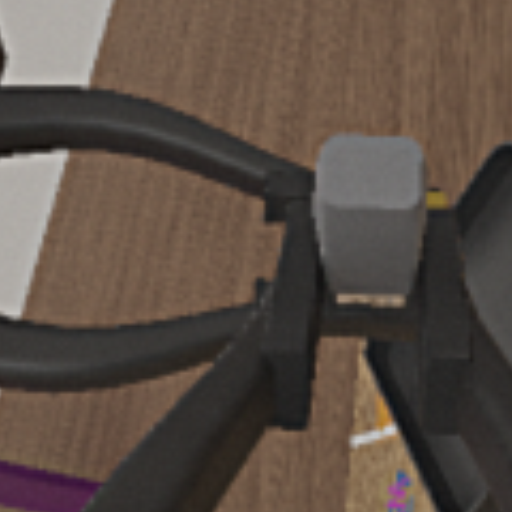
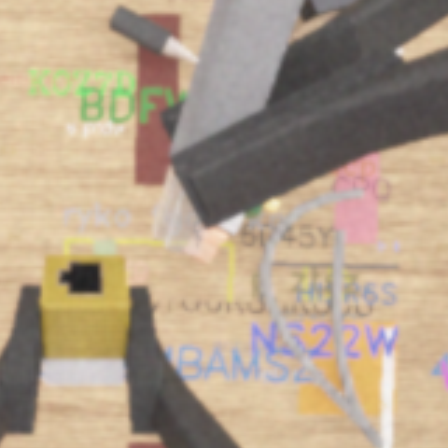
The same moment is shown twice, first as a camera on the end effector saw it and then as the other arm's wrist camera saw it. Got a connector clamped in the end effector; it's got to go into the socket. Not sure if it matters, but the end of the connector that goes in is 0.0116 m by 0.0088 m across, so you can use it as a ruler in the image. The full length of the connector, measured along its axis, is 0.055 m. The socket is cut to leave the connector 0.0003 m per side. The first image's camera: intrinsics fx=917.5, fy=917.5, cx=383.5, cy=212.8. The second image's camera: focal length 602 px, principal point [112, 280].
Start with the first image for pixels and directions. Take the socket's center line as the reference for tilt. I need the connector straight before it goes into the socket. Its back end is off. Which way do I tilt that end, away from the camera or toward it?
Away from the camera.

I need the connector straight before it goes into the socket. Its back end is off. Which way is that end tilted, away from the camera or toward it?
Toward the camera.

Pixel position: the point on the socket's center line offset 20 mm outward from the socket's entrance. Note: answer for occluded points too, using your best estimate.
[403, 180]

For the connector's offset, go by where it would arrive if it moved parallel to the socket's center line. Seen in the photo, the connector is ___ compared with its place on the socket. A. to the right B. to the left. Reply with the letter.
B

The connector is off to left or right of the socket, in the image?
Left

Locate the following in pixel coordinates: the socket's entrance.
[399, 230]

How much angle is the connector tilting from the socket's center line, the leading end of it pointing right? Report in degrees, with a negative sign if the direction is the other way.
0

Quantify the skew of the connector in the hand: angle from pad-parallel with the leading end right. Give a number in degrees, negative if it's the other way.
0

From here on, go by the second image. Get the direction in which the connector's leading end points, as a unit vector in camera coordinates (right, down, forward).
[-0.21, 0.79, 0.58]

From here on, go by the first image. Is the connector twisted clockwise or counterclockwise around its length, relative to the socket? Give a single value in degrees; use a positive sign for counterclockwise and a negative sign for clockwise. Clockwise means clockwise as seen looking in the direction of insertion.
-1

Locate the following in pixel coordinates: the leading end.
[371, 286]

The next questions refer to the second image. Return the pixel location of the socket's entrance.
[85, 277]

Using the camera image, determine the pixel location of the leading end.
[178, 238]

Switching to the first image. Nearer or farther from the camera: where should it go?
farther

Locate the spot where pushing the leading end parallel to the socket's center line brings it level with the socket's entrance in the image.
[370, 316]

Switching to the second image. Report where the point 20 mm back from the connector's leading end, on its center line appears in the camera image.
[207, 149]

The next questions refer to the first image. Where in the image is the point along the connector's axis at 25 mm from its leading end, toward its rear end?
[371, 244]

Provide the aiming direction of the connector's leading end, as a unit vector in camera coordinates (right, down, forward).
[-0.01, 0.33, 0.94]

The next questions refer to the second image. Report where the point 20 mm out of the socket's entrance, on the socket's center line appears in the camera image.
[86, 199]

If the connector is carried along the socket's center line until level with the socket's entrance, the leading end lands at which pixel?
[172, 293]
